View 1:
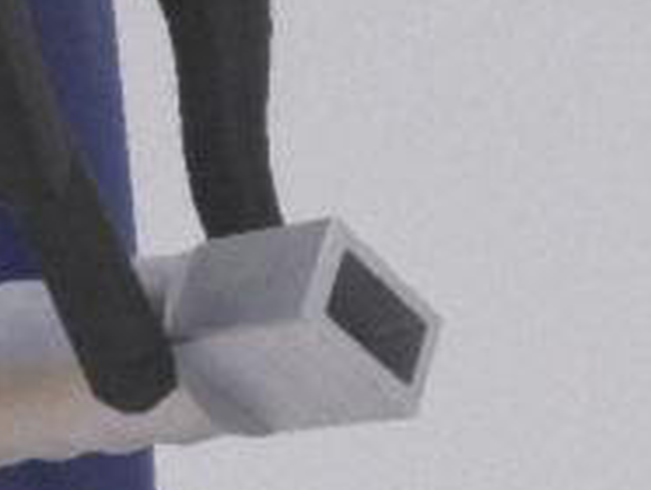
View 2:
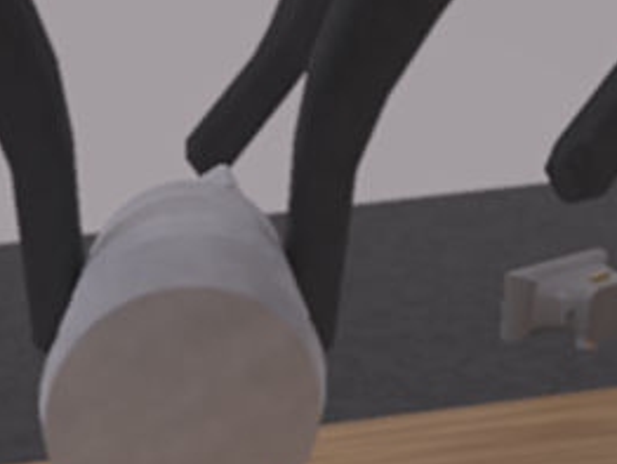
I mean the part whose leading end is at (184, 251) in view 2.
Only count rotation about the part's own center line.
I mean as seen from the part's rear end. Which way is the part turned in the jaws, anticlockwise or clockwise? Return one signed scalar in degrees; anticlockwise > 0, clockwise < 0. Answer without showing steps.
30

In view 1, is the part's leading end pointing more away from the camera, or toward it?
toward
